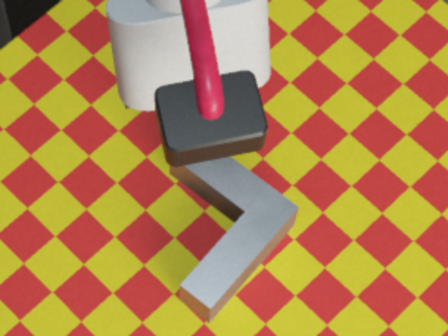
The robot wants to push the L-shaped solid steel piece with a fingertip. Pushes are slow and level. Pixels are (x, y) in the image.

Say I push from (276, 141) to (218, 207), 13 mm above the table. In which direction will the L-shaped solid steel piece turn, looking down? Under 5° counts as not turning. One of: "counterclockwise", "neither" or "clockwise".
counterclockwise
